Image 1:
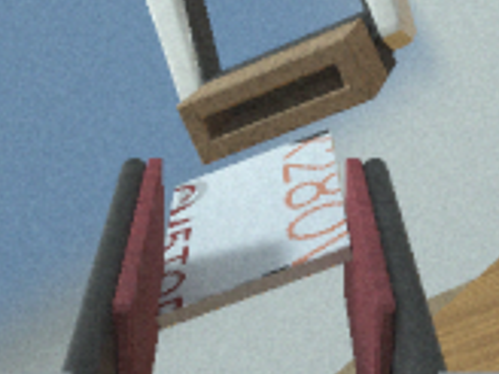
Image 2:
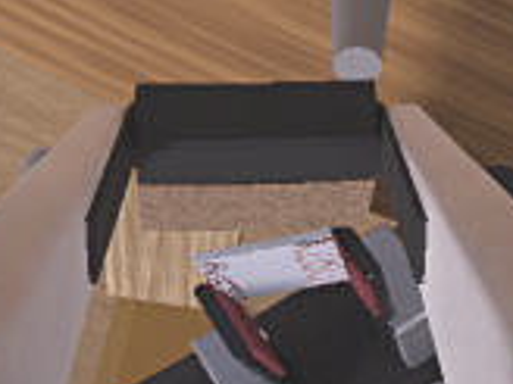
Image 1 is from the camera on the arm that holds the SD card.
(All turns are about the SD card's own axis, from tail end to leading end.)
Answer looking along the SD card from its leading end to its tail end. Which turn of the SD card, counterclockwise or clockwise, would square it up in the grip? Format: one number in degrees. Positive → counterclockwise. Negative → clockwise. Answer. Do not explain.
22.1
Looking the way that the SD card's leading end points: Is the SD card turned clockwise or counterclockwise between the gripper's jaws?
Counterclockwise
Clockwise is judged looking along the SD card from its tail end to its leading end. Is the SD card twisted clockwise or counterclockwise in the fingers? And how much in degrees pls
22.1 deg counterclockwise
